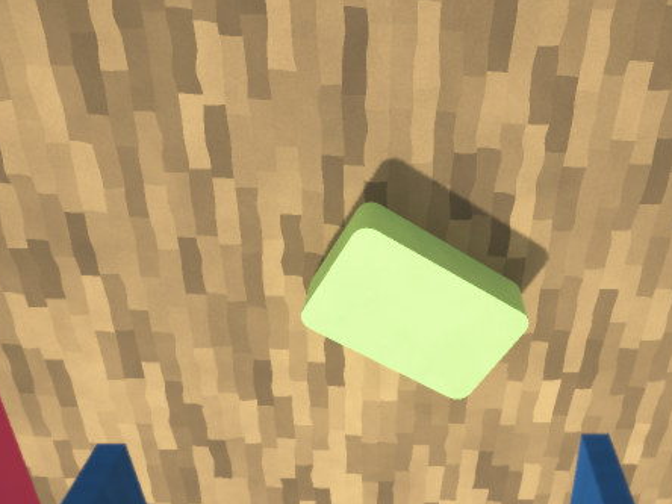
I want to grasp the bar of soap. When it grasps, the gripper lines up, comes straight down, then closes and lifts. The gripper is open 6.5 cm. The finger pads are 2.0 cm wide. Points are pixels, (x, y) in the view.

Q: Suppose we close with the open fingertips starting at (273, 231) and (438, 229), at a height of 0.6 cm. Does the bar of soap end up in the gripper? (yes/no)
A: no
